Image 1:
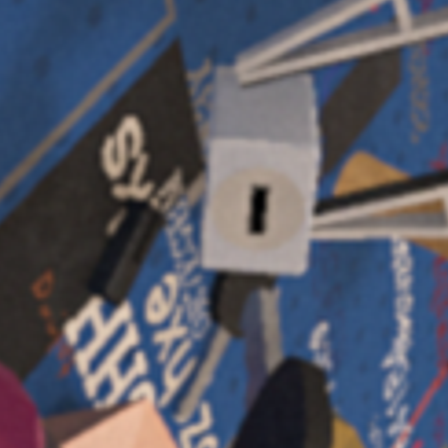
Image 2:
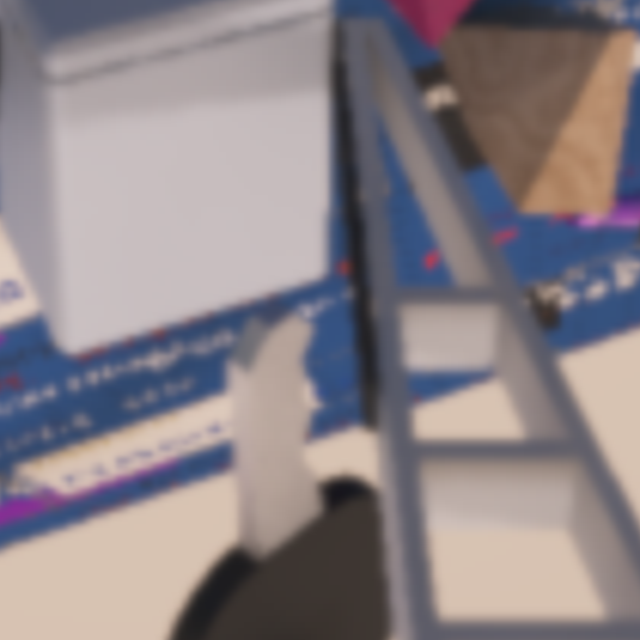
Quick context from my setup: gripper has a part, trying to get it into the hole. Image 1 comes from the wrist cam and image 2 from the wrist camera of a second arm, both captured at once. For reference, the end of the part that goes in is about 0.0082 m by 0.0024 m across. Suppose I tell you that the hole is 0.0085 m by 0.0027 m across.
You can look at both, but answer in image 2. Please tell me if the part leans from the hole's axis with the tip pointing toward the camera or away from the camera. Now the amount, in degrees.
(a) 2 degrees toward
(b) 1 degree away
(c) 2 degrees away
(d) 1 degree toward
c

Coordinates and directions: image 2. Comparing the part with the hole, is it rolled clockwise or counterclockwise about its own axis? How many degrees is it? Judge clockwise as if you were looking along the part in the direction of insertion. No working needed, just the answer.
Clockwise, 19 degrees

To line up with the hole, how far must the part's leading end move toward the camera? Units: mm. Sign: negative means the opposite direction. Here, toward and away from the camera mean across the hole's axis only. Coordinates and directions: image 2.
+3.3
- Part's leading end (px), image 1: (255, 301)
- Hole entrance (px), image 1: (258, 209)
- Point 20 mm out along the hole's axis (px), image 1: (258, 278)
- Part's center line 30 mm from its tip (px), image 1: (266, 431)
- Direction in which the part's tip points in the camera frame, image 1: [-0.06, -0.55, 0.83]
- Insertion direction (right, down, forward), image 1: [-0.02, -0.53, 0.85]
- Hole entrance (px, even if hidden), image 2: (160, 248)
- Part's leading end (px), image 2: (272, 314)
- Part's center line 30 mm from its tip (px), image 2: (284, 566)
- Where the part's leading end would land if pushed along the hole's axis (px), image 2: (273, 219)
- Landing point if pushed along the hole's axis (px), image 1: (255, 265)

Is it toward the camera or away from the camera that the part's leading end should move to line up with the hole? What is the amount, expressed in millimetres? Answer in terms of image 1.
Toward, 9.6 mm

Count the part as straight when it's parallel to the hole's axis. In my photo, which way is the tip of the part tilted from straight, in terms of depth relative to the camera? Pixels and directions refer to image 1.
Toward the camera
